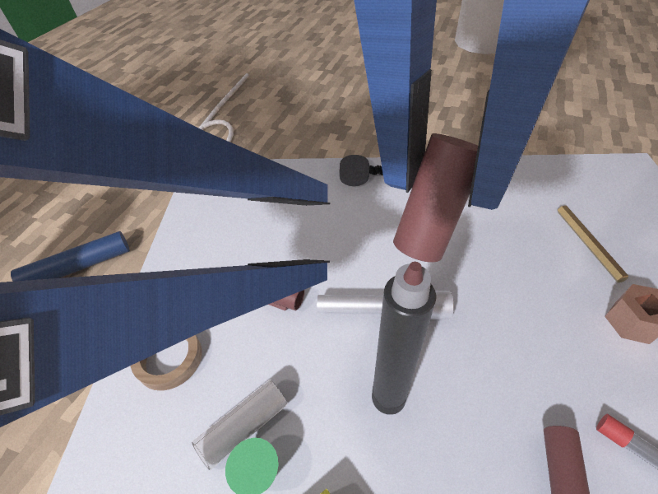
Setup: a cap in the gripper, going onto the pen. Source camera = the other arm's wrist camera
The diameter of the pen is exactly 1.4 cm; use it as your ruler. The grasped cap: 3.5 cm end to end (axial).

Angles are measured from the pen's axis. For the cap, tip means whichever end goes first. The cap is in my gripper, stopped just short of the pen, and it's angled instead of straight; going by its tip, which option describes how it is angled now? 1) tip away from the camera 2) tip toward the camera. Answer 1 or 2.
2
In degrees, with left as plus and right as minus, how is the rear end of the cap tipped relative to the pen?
-9°
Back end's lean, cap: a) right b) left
a
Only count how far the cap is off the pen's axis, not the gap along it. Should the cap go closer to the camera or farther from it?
Farther
